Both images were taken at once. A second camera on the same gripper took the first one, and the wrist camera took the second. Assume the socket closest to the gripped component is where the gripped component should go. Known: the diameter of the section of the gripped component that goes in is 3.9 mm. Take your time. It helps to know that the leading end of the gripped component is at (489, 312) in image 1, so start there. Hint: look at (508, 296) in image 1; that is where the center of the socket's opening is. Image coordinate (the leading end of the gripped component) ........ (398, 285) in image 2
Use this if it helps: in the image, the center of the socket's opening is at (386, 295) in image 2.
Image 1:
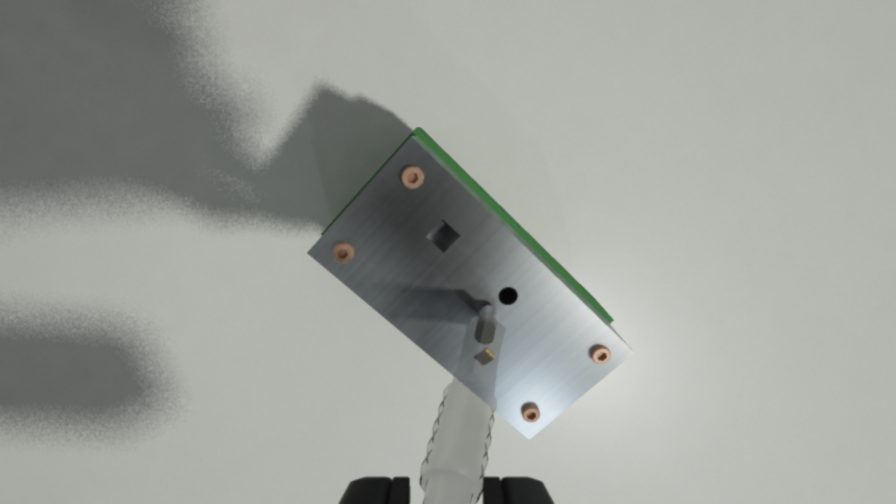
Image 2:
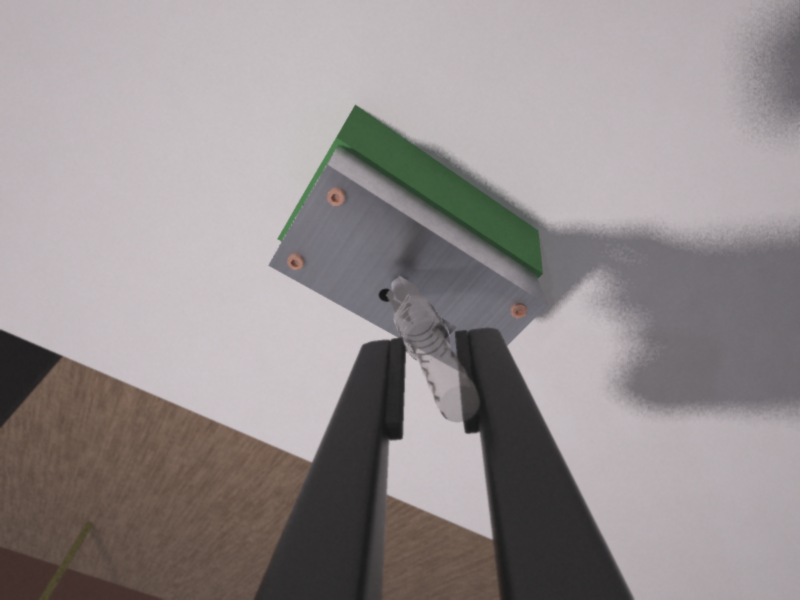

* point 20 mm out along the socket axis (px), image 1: (525, 341)
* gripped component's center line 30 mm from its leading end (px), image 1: (462, 431)
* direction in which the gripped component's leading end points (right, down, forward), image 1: [0.22, -0.48, 0.85]
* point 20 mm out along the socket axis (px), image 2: (380, 340)
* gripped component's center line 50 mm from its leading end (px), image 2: (440, 367)
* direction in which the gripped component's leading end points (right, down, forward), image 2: [-0.14, -0.30, 0.94]
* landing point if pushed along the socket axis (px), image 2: (398, 282)
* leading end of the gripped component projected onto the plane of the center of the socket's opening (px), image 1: (488, 310)

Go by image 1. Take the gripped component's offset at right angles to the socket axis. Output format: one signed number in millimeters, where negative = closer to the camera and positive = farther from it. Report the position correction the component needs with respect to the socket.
-1.9

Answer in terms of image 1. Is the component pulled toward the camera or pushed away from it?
pushed

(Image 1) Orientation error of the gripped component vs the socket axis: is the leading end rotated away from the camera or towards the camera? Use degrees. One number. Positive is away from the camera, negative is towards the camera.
-9

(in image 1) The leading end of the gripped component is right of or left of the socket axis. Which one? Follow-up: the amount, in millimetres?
left, 4.8 mm

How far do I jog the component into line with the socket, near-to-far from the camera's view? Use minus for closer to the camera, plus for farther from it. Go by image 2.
+4.3 mm

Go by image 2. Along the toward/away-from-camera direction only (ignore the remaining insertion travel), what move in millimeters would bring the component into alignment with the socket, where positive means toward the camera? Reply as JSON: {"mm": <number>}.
{"mm": -4.3}
